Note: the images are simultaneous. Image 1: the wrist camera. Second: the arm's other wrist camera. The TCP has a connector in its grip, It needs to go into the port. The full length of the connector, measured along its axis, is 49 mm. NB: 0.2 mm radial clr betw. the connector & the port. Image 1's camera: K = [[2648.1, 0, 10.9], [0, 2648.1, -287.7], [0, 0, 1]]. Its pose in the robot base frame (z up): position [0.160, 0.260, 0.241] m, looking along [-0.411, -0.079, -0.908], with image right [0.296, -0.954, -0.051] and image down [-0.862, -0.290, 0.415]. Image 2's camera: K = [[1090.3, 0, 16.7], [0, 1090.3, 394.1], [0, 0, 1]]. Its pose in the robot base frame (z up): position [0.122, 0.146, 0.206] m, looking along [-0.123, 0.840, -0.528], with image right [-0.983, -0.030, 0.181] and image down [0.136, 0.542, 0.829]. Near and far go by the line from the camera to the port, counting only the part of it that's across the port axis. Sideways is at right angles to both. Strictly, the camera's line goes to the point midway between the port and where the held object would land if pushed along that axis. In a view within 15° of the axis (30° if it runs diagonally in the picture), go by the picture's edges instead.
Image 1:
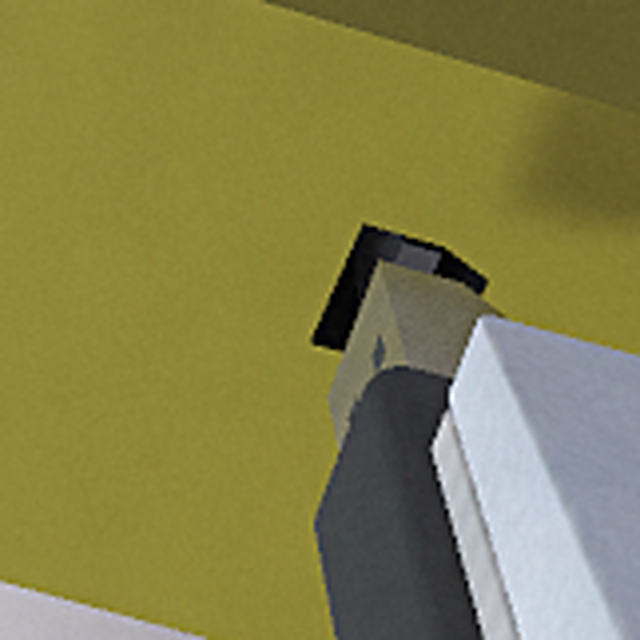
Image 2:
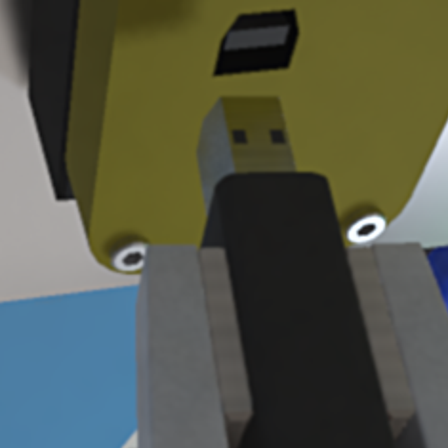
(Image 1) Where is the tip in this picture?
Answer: (421, 345)
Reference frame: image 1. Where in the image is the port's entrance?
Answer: (402, 303)
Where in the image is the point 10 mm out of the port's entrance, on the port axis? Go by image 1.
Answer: (419, 424)
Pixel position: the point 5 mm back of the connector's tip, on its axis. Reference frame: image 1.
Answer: (436, 397)
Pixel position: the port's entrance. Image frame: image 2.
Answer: (258, 43)
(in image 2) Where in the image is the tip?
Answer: (242, 123)
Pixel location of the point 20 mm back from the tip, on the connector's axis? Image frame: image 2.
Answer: (274, 282)
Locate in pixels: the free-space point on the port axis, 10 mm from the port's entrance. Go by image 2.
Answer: (289, 110)
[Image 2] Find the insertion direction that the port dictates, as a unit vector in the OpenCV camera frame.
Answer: [-0.18, -0.83, 0.53]
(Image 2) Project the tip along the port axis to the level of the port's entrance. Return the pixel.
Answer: (215, 58)
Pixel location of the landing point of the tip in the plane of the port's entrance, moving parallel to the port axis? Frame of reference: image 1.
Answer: (405, 233)
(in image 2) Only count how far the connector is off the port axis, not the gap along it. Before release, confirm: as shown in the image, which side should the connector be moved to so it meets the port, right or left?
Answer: Right
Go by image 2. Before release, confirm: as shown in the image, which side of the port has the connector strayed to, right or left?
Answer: Left
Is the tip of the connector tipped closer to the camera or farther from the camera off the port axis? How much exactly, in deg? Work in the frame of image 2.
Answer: 5° farther
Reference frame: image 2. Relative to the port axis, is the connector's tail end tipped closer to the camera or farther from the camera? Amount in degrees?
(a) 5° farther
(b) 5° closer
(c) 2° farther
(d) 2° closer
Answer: b
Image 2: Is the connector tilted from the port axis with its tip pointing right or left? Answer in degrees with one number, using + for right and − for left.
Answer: 7
